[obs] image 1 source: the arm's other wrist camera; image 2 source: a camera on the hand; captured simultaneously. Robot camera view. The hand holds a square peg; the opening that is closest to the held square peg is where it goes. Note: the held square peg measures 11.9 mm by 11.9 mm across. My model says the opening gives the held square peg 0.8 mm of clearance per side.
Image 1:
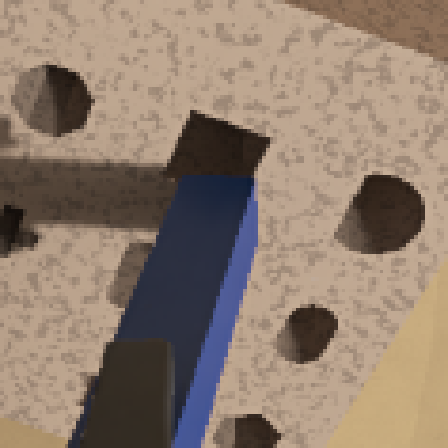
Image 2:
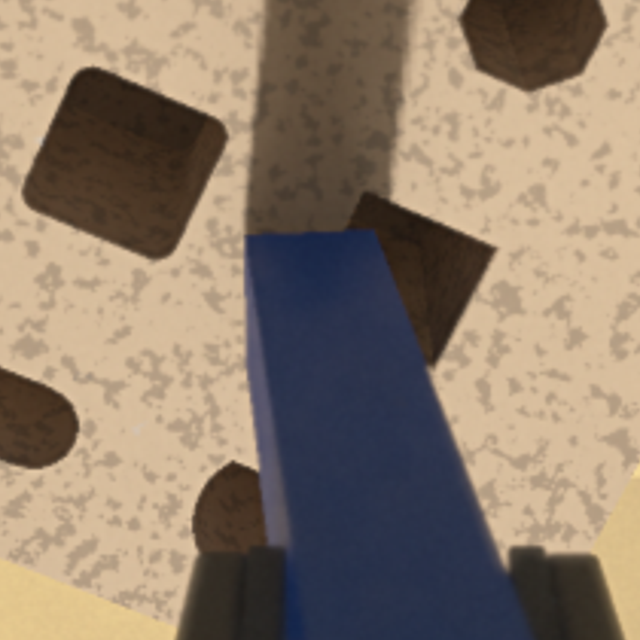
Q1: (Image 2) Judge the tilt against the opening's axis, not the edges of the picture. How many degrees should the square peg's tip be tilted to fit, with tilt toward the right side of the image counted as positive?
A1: 5.5°
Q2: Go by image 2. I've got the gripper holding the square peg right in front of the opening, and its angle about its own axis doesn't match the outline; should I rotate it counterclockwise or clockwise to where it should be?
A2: Rotate it 24.8° clockwise.
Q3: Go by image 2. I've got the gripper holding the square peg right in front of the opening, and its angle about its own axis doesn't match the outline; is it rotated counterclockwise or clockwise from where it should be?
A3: It's rotated 24.8° counterclockwise from where it should be.
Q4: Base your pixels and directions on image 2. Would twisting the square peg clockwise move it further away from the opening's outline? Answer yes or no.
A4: No
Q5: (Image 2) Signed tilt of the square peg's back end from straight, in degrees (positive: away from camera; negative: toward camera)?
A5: -6.3°
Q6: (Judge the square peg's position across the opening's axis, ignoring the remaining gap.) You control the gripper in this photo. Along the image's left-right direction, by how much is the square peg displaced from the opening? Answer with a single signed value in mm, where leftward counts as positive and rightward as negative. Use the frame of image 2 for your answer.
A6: +8 mm
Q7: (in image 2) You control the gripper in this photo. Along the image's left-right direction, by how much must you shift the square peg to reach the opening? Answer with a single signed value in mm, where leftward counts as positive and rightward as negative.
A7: -8 mm
